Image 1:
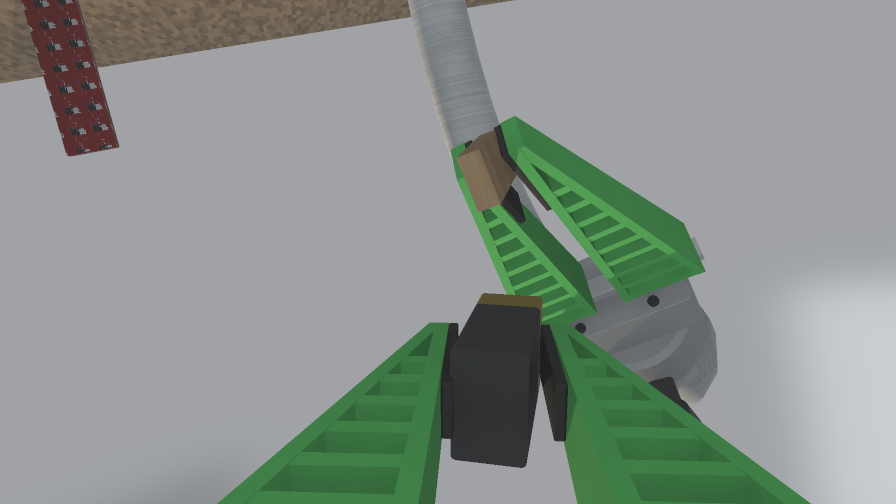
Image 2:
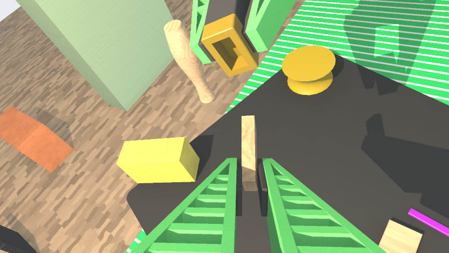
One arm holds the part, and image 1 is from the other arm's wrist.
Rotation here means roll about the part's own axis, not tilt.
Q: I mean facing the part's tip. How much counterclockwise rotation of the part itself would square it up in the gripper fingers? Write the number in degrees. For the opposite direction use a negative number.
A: 7
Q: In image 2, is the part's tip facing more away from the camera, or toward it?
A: Away
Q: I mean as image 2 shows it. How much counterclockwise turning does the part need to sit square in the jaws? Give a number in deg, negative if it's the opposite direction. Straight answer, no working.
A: -7
